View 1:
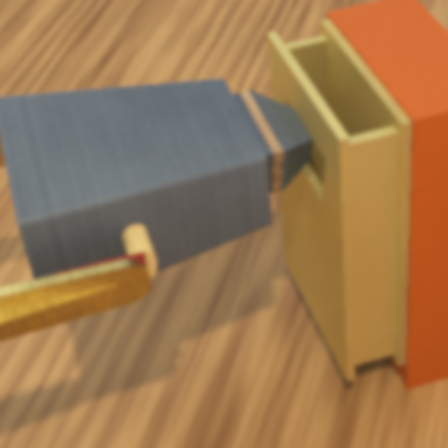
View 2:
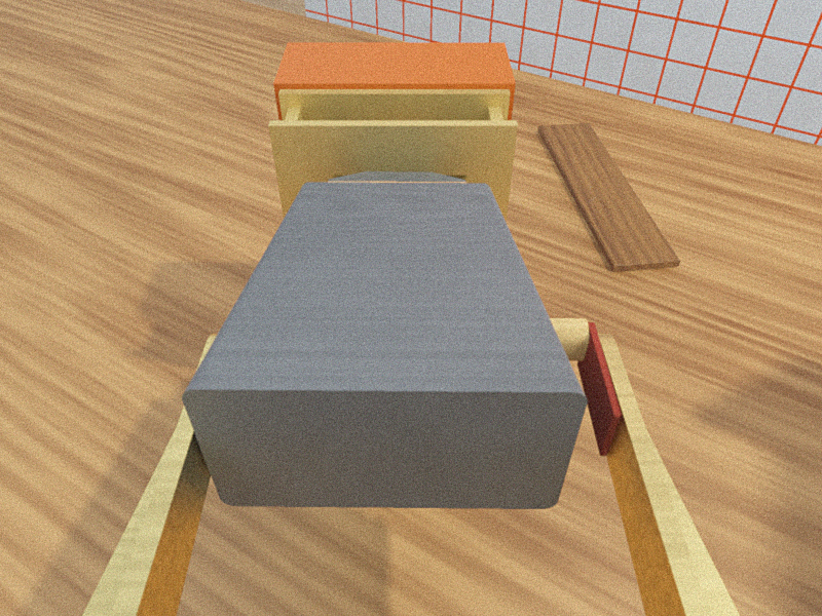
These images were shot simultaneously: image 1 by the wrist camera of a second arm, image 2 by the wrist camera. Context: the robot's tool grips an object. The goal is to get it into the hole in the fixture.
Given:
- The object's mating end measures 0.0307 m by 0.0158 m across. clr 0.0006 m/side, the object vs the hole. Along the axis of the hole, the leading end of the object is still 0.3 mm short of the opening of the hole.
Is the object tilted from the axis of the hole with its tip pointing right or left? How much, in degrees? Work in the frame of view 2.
Right, 1°
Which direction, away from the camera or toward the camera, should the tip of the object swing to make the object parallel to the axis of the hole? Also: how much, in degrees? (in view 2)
0°
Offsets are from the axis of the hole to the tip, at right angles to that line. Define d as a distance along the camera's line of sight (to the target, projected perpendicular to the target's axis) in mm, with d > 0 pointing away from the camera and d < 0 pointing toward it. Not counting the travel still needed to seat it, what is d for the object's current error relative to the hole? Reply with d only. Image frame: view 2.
-5.4
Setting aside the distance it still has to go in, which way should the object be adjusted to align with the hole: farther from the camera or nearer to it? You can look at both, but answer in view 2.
Farther
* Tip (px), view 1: [303, 135]
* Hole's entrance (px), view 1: [306, 152]
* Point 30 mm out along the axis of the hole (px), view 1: [199, 179]
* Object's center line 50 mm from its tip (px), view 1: [120, 179]
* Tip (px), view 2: [398, 186]
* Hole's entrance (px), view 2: [400, 204]
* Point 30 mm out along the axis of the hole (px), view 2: [398, 284]
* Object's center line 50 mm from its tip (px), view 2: [391, 333]
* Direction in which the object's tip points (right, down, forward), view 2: [0.01, -0.69, 0.73]
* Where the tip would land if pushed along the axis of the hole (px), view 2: [398, 185]
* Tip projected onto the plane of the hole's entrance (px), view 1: [304, 135]
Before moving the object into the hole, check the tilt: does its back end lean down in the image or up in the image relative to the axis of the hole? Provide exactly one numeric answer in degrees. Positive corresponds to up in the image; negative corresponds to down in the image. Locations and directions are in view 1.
1
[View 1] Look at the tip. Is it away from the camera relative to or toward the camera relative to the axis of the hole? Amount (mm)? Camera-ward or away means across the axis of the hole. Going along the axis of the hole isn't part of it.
Toward, 2.9 mm
